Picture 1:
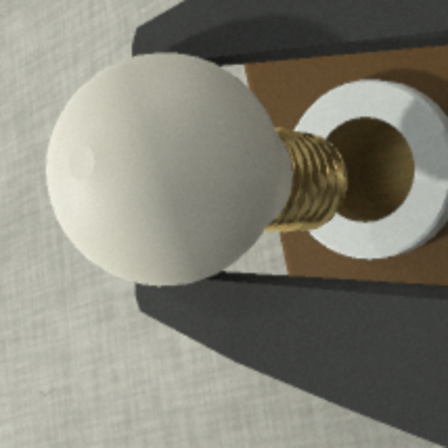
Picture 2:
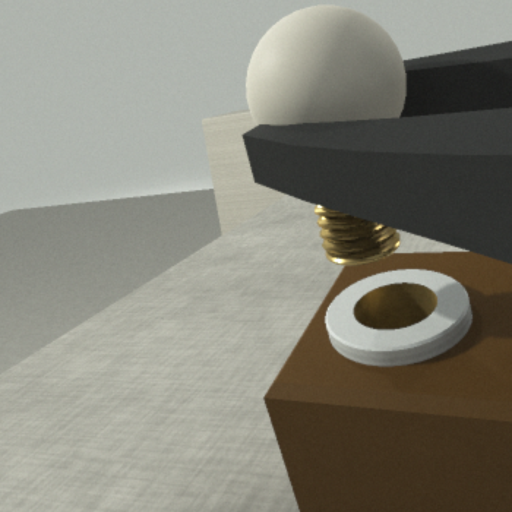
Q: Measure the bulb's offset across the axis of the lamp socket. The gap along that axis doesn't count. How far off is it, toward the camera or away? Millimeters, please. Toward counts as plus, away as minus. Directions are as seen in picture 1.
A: -2.7 mm

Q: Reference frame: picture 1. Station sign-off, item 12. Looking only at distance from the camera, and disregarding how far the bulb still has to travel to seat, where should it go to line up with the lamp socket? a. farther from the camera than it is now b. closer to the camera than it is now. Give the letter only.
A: b

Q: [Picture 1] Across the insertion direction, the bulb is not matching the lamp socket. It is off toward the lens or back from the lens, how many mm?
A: Back from the lens, 2.7 mm.

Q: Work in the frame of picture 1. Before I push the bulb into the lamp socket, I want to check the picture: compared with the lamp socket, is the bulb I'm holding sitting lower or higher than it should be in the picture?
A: lower

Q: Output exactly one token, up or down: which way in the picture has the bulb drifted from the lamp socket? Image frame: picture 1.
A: down

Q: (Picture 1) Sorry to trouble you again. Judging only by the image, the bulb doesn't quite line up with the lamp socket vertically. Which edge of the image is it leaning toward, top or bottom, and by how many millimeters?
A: Bottom, 1.6 mm

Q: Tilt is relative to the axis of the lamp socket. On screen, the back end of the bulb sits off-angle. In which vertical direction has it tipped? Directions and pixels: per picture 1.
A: Up

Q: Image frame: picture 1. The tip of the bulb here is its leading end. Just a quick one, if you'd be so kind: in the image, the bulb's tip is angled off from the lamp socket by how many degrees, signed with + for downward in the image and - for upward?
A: +4°

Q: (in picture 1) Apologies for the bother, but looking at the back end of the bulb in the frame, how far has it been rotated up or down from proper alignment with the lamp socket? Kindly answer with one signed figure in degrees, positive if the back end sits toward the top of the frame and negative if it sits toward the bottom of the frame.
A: +4°
